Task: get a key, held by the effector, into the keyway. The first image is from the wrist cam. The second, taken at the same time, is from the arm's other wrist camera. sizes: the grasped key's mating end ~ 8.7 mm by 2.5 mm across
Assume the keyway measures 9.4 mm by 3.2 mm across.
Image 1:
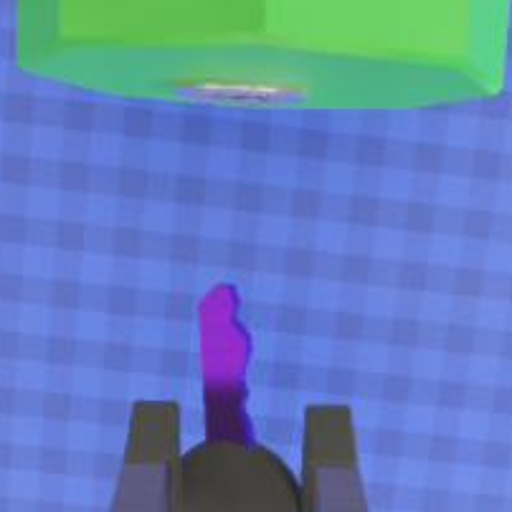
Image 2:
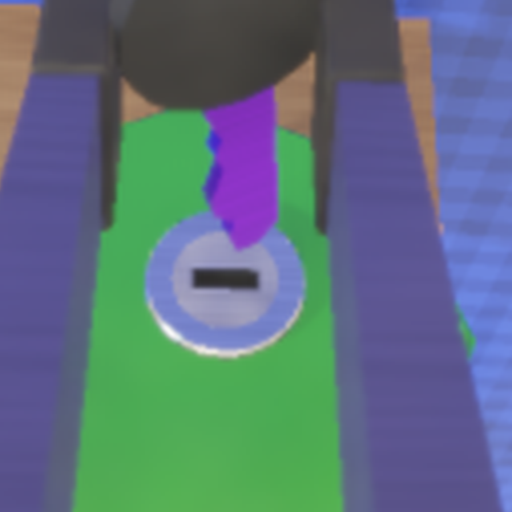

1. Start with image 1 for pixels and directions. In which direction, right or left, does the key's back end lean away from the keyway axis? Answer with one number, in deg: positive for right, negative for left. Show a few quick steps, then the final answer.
Tip at x=224, y=285
30 mm back along its center line: x=232, y=459
If it were straight, that would be at x=217, y=467
The difference has a component of 14.7 px right
At about 5.93 px/mm, that's 14.7 / 5.93 = 2.5 mm
Its back end leans asin(2.5 / 30) = 5° that way, so its tip points left
=> +5

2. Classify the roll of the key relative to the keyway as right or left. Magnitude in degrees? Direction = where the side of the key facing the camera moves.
Left, 25°

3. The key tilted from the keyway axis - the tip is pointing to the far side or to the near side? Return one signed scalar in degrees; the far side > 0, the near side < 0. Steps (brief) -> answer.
If it were straight, the key would be seen about 93° from end-on
It's seen about 102° from end-on
Its back end leans 102 - 93 = 9° to the far side, so its tip points to the near side
=> -9

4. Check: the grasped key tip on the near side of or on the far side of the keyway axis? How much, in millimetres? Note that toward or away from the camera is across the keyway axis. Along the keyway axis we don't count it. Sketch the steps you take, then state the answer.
Image 1: tip at x=224, y=285, keyway at x=239, y=97
Image 2: tip at x=242, y=240, keyway at x=225, y=279
Let g be the gap along the axis, d the offset away from image 1's camera, and s the offset to the right in image 1
s ≈ -1.3 mm
In image 1 it looks 28.6 mm out along the axis: 0.99 g + 0.11 d = 28.6
In image 2 it looks 4.8 mm out along the axis: 0.45 g + 0.89 d - 0.03 s = 4.8
Solving: g = 30.0 mm, d = -9.8 mm
=> Near side, 9.8 mm

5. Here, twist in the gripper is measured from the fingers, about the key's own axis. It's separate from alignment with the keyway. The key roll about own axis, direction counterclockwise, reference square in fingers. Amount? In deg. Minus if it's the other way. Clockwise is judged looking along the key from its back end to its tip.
+25

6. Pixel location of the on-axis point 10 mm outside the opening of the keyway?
x=237, y=160

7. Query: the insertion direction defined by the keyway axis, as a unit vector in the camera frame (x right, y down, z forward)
[0.05, -0.97, -0.22]

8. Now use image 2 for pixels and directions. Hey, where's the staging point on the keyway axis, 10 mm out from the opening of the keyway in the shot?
x=228, y=244

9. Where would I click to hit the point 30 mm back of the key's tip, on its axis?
x=232, y=69

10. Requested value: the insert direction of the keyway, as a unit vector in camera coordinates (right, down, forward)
[-0.05, 0.54, 0.84]

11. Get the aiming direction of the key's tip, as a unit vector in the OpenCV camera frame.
[0.03, 0.67, 0.74]

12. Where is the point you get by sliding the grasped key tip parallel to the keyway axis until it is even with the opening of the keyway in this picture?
x=233, y=345

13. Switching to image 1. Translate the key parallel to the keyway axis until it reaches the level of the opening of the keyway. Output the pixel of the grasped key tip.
x=231, y=89

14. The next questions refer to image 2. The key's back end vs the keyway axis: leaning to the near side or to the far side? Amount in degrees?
Far side, 9°

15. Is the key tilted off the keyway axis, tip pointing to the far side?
No
